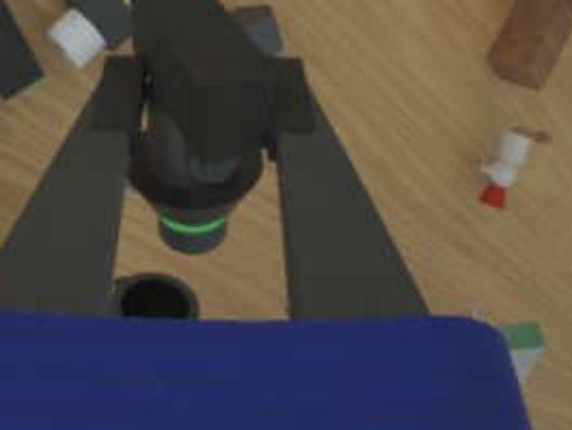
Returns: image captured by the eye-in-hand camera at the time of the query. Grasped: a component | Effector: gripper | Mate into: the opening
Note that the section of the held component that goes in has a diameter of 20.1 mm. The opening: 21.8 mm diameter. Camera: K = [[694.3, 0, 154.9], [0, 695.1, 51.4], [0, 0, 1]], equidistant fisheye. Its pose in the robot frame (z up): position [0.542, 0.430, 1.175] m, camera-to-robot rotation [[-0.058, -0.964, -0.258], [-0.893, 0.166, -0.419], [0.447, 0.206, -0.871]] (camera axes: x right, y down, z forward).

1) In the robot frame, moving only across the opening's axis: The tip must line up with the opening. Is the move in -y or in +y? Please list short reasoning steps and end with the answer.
Move right ≈ -6.9 mm, along [-0.20, -0.82, 0.54]
Move away from the camera ≈ -7.3 mm, along [0.28, -0.58, -0.77]
y: -6.9 × -0.82 + -7.3 × -0.58 = 9.9 mm
=> +y

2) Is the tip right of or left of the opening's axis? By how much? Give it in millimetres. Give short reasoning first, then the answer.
Tip at (192,230), opening at (155,305)
Gap along the axis ≈ 29.6 mm
Pushed straight in, it lands at (180,291)
Its miss has a component of 22.1 px right
Scale that way ≈ 3.19 px/mm
Offset = 22.1 / 3.19 = 6.9 mm
=> Right, 6.9 mm

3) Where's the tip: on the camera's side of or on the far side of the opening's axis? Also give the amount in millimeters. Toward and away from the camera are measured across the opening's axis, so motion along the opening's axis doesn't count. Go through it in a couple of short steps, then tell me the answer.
Tip at (192,230), opening at (155,305)
Gap along the axis ≈ 29.6 mm
Pushed straight in, it lands at (180,291)
Its miss has a component of 18.3 px away from the camera
Scale that way ≈ 2.49 px/mm
Offset = 18.3 / 2.49 = 7.3 mm
=> Far side, 7.3 mm

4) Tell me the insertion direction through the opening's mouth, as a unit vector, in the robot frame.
[-0.94, 0.00, -0.34]

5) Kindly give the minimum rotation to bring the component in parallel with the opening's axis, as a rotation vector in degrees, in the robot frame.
[2, -4, -6]

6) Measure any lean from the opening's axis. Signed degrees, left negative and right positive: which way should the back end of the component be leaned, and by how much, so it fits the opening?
+7°
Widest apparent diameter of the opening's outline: 70 px
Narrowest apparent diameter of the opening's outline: 55 px
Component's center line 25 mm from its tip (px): (193,165)
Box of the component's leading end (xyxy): [159, 206, 225, 254]
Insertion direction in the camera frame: [-0.10, 0.84, 0.54]
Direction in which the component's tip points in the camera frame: [0.03, 0.84, 0.54]
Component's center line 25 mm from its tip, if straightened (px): (205,166)
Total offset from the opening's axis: 10.1 mm
